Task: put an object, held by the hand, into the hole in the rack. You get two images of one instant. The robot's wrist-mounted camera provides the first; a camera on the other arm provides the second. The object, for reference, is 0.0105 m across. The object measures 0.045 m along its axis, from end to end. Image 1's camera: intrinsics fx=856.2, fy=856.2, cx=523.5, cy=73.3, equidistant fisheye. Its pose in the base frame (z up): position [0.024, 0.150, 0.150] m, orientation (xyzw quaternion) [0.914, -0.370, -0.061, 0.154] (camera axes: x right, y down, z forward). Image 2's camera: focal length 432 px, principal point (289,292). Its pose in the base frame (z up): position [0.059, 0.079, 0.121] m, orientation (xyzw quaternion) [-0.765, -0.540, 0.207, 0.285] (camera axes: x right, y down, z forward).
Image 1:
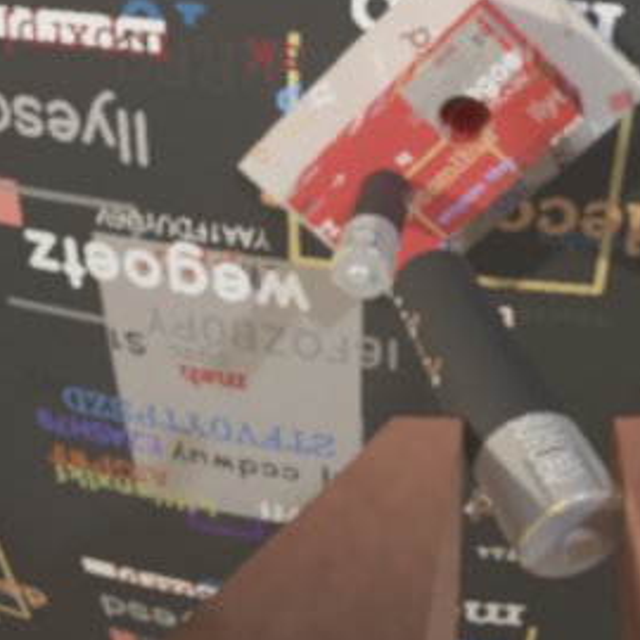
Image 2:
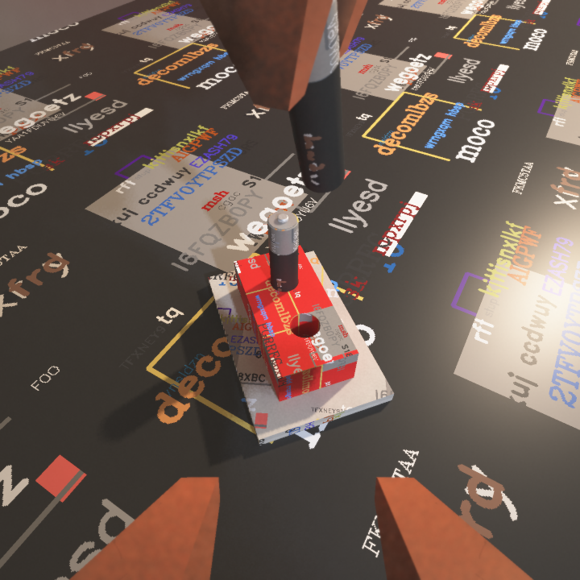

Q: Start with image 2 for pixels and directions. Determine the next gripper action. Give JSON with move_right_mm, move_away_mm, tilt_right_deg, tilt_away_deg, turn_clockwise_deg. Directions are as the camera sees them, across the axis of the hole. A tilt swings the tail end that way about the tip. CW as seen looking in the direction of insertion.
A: {"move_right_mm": -3.4, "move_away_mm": 1.2, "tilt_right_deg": 7, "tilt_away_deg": 20, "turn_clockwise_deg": 0}
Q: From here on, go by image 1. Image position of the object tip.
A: (431,283)
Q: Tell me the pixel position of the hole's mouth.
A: (464,121)
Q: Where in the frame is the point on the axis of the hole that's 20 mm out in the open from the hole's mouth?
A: (456,165)
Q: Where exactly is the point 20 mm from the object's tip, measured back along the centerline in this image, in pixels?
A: (484,378)
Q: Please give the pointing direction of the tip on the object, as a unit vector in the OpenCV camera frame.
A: [-0.36, -0.29, 0.89]
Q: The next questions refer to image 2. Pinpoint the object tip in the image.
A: (323,175)
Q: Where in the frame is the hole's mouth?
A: (305,325)
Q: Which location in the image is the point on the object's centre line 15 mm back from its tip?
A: (318,132)
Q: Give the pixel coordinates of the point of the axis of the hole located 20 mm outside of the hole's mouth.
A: (306,287)
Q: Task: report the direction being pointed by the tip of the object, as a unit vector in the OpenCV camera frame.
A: [0.15, 0.36, 0.92]
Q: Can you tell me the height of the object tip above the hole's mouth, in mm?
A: 62
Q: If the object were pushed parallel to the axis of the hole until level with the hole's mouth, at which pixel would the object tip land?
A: (314,328)
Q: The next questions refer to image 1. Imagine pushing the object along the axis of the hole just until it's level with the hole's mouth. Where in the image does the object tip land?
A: (463,103)
